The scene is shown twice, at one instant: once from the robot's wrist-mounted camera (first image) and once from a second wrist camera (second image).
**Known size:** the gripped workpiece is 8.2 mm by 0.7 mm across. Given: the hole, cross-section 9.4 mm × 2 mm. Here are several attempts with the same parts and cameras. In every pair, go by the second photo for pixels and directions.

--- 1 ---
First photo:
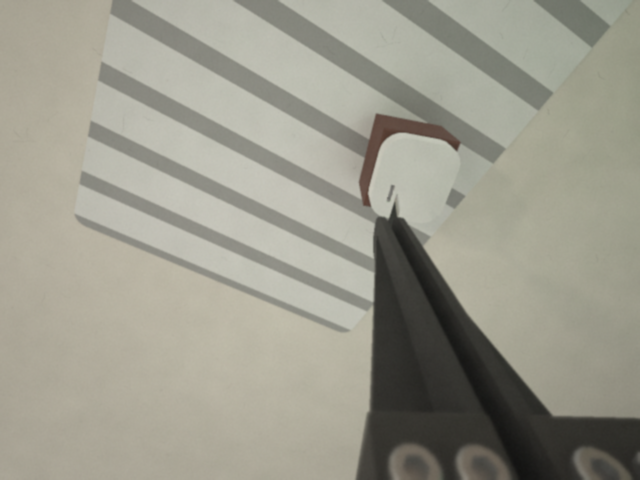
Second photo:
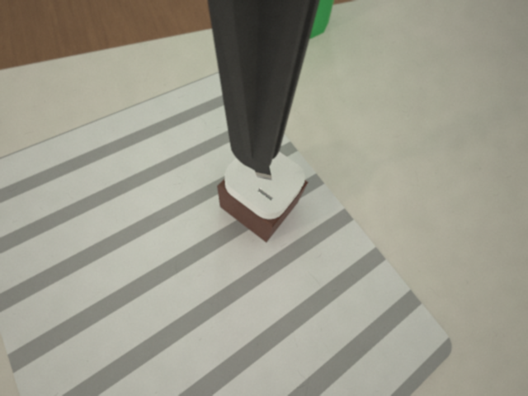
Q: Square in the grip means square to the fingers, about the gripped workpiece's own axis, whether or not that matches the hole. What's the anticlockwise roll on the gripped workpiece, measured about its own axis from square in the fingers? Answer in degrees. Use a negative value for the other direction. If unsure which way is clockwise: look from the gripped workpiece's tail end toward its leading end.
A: 16.0

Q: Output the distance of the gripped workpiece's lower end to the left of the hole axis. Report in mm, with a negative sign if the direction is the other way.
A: 2

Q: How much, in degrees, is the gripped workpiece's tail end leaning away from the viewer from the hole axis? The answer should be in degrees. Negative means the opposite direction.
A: -14.9

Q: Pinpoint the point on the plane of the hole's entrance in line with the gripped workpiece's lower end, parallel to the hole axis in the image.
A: (262, 191)

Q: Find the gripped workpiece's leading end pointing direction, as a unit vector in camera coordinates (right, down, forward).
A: [0.08, 0.19, 0.98]

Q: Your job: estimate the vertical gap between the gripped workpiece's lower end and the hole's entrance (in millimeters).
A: 16 mm

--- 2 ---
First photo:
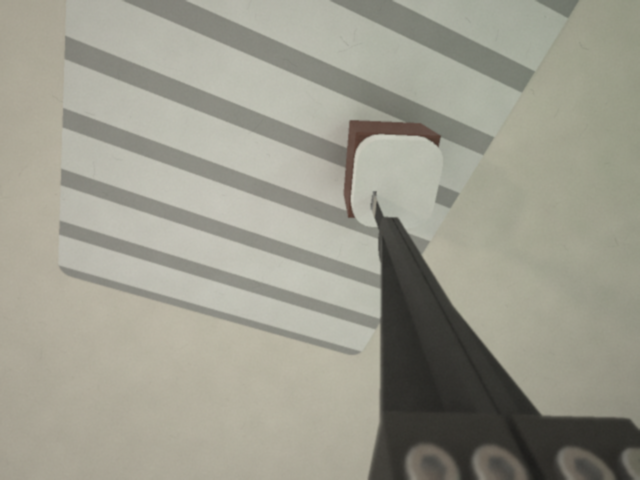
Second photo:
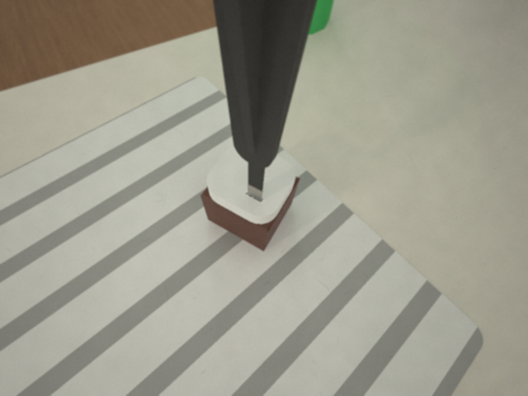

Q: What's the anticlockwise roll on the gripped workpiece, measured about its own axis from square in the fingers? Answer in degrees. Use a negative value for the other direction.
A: 0.0

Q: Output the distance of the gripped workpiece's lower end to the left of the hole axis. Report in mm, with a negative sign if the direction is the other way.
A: 0

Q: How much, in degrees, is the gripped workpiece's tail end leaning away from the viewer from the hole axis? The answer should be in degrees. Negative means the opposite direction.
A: -0.1

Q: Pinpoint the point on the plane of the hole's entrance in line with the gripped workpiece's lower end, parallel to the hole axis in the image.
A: (254, 197)

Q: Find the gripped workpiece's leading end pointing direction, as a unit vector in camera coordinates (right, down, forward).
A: [-0.06, 0.45, 0.89]

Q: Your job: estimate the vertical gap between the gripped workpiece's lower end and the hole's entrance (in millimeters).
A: 1 mm

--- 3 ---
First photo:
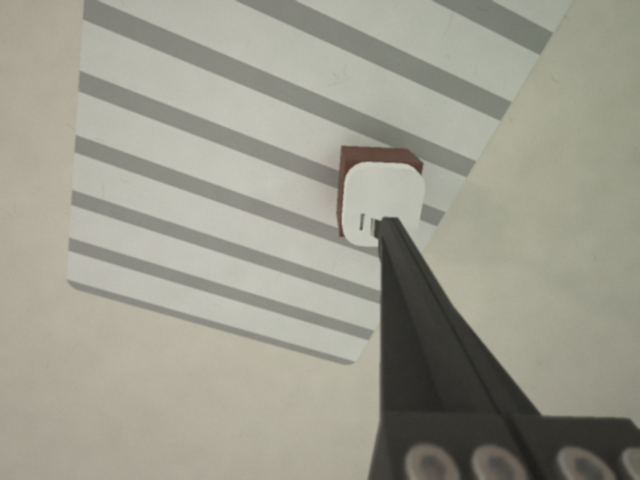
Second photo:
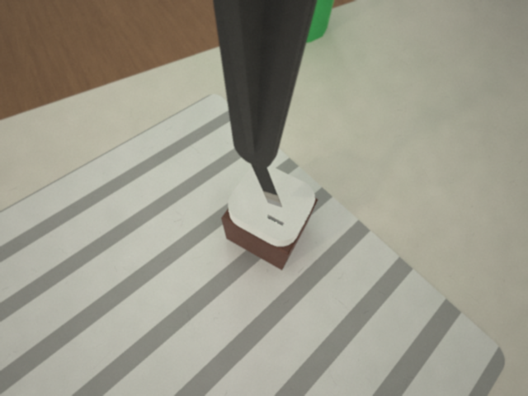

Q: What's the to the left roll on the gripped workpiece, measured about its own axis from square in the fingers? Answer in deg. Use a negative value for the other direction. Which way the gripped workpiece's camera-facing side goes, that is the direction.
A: 0.1

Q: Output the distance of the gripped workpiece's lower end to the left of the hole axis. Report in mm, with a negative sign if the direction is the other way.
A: 2

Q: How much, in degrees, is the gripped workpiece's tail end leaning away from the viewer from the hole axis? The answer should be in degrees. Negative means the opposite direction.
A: 6.5

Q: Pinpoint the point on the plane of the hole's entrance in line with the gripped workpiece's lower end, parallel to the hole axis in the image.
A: (273, 213)

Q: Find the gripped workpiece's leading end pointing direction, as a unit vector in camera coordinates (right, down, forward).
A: [0.27, 0.59, 0.76]

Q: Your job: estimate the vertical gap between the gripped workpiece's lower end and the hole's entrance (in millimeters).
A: 10 mm

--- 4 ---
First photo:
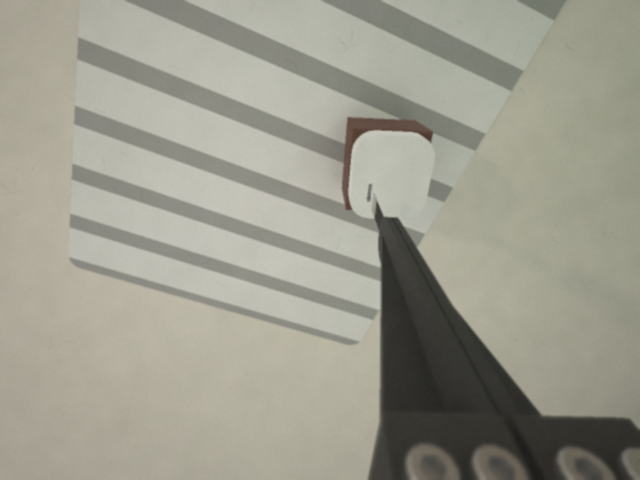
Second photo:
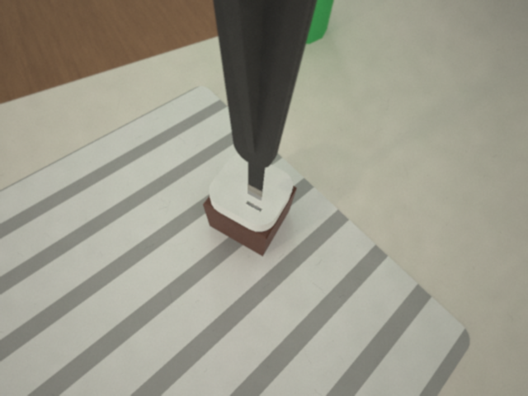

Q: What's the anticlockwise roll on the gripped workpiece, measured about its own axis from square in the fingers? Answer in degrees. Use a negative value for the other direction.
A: 0.0

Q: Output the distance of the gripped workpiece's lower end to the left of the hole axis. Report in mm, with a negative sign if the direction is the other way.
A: 0

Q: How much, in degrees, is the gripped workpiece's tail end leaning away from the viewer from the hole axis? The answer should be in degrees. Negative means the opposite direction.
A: 0.0

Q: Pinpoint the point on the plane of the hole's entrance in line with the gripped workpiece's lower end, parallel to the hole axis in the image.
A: (254, 206)

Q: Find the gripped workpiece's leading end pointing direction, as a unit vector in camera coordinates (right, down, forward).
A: [-0.06, 0.45, 0.89]

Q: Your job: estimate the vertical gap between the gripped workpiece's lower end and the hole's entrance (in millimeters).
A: 11 mm

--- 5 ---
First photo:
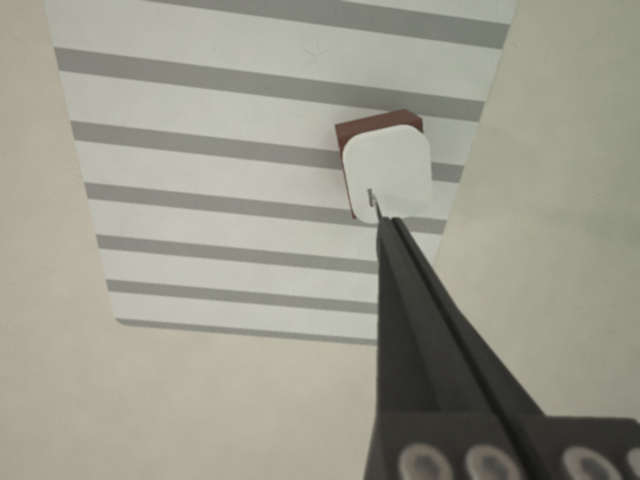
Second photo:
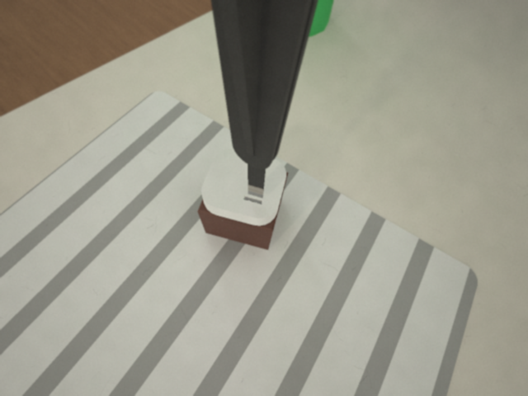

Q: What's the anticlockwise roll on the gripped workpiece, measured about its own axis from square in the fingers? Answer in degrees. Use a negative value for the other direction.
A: 12.2

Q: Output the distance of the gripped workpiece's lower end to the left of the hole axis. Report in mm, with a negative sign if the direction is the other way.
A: -1

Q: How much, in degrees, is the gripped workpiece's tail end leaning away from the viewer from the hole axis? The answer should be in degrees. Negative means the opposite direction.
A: -1.2

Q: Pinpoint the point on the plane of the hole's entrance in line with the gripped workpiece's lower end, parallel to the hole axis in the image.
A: (255, 198)

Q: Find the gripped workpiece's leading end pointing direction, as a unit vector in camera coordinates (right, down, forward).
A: [-0.04, 0.44, 0.90]

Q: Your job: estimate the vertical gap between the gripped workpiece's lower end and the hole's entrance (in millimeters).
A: 3 mm

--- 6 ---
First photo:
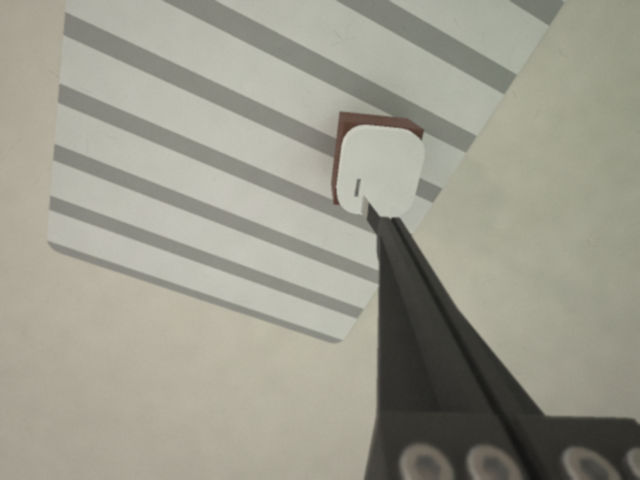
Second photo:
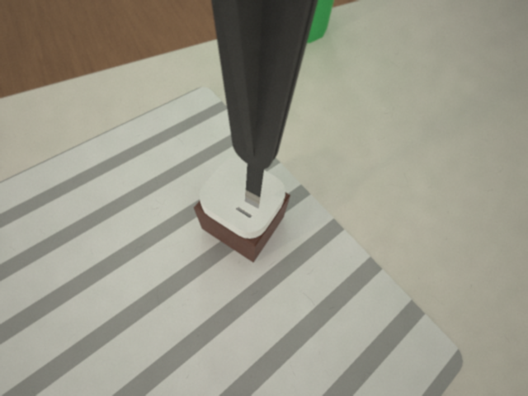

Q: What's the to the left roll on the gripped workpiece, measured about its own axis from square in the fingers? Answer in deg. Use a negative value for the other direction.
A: 1.3

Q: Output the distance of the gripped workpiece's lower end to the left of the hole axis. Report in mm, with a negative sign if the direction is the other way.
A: -4

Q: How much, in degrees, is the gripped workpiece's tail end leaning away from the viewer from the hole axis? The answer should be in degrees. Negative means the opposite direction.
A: 7.4

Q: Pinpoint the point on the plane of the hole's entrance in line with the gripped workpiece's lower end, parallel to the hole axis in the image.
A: (251, 213)

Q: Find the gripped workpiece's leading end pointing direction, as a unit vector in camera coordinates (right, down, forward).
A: [-0.09, 0.56, 0.82]

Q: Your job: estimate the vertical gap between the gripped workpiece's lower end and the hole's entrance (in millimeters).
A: 11 mm
